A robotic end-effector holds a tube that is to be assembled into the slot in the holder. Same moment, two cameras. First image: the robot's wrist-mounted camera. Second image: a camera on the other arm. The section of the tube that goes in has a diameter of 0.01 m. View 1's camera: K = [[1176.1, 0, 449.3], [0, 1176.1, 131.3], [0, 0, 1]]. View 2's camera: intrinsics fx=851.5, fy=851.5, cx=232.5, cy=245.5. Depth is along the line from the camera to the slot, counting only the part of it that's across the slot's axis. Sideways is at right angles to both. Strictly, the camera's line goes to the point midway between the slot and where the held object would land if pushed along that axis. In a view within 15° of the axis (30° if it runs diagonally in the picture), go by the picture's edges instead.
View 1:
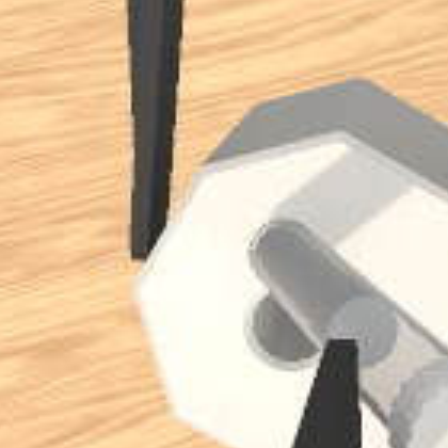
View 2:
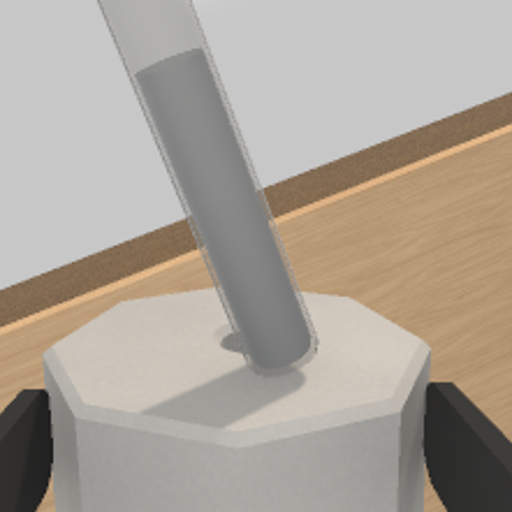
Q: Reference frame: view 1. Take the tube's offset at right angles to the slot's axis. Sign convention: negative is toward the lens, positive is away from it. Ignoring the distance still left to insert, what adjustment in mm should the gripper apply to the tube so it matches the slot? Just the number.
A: 11.1
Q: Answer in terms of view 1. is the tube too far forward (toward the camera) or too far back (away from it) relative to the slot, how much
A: too far forward, 11.1 mm
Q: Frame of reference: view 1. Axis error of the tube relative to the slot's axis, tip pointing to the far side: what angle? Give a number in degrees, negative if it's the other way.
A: 9
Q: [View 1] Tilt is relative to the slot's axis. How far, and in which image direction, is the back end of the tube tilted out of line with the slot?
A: 18° to the right
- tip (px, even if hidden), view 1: (280, 250)
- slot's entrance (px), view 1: (290, 326)
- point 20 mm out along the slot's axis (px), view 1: (274, 377)
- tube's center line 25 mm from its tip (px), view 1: (325, 295)
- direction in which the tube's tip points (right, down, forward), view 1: [-0.36, -0.13, 0.92]
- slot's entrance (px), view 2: (261, 335)
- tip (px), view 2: (284, 357)
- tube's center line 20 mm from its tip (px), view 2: (232, 223)
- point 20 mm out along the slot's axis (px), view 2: (259, 202)
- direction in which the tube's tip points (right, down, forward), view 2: [0.35, 0.88, 0.33]
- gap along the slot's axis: 1.7 mm
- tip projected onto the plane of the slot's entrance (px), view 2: (284, 369)
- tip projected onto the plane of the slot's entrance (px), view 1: (282, 247)
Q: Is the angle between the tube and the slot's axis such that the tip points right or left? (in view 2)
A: right
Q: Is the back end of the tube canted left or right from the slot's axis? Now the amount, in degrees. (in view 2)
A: left, 19 degrees
